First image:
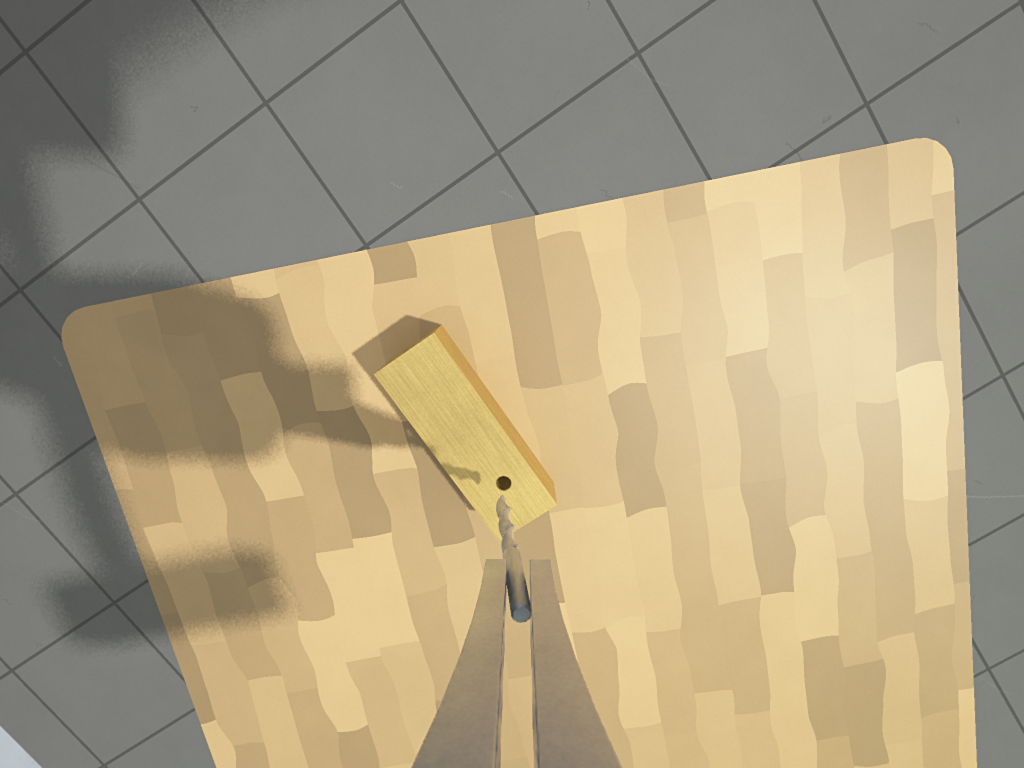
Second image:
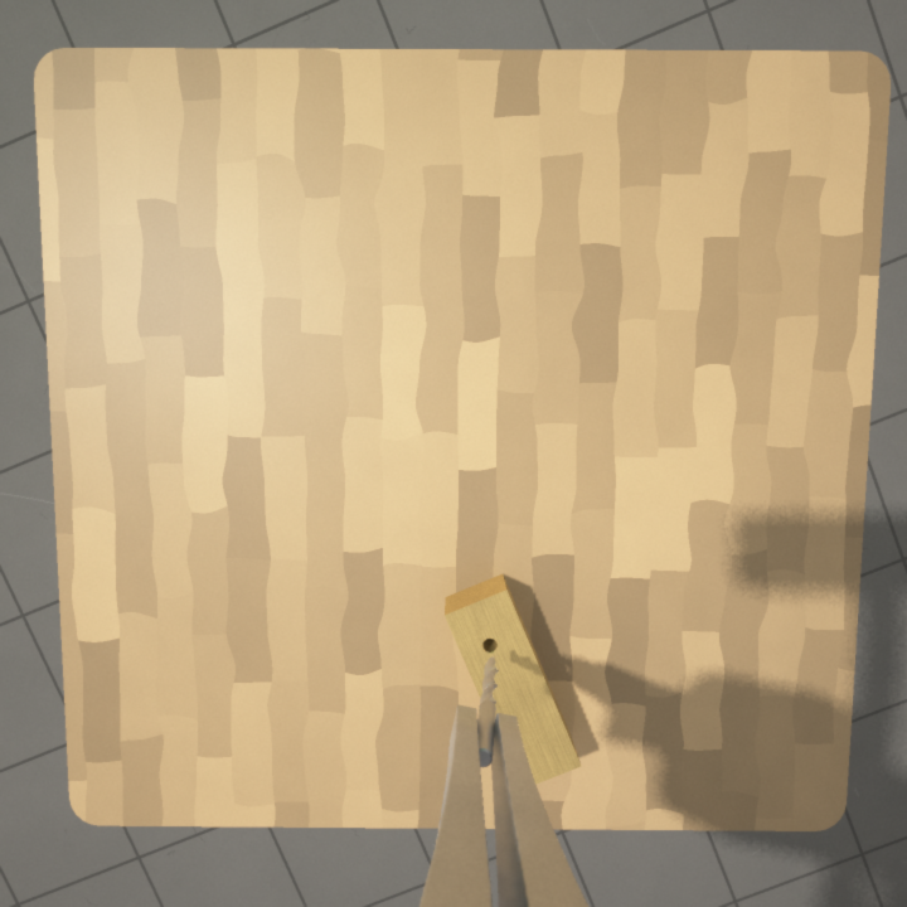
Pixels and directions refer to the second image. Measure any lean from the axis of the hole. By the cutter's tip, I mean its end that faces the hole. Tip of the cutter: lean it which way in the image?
Left

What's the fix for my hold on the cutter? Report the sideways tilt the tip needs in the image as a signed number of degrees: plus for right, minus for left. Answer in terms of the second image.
-5°

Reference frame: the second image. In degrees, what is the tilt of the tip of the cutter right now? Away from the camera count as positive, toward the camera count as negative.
+3°
